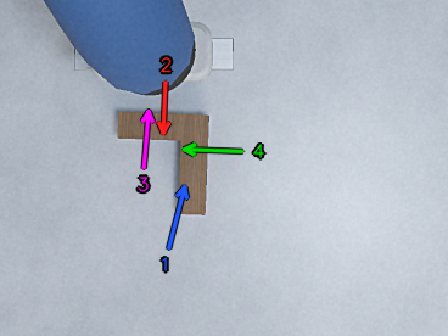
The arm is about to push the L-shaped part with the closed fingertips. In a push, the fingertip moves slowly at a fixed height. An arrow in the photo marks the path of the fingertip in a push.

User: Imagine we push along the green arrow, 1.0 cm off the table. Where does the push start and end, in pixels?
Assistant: From [242, 151] to [184, 149]

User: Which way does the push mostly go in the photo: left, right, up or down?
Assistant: left

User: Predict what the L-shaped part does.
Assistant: It slides along with almost no turn.
